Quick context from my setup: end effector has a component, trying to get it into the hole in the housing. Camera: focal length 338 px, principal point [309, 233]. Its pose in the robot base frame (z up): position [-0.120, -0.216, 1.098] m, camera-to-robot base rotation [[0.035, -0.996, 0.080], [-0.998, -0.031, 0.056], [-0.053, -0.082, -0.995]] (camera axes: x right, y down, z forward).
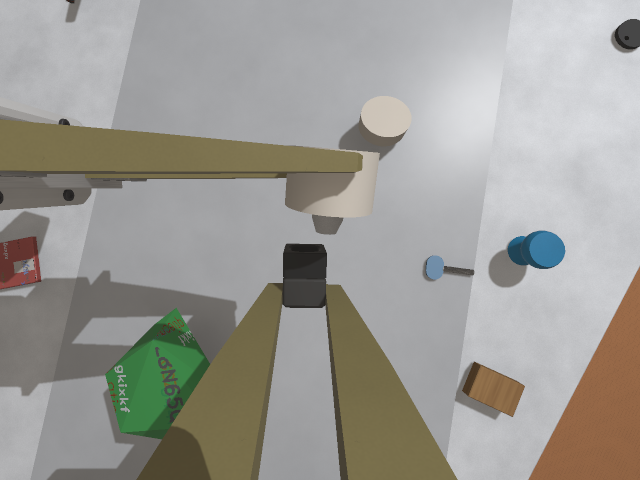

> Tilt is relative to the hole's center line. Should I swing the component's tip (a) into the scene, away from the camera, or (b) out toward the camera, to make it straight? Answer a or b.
b
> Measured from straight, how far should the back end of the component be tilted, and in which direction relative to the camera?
6°, away from the camera
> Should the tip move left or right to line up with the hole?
Left
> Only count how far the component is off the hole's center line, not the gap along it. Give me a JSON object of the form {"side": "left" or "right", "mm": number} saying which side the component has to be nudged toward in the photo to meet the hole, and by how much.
{"side": "left", "mm": 8.5}
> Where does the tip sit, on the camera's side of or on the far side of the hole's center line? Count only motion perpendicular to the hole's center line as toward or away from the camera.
Camera's side
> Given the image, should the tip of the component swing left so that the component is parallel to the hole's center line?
No
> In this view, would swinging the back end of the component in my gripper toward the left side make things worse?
No
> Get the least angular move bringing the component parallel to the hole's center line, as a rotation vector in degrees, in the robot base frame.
[-1, 6, 4]
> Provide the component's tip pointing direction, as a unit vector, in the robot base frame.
[-0.95, 0.07, -0.31]
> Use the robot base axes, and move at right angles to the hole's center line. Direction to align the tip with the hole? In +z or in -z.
-z
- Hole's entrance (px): [304, 247]
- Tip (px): [325, 231]
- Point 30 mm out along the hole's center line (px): [306, 179]
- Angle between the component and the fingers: 93°
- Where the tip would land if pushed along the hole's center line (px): [325, 256]
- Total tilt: 7°
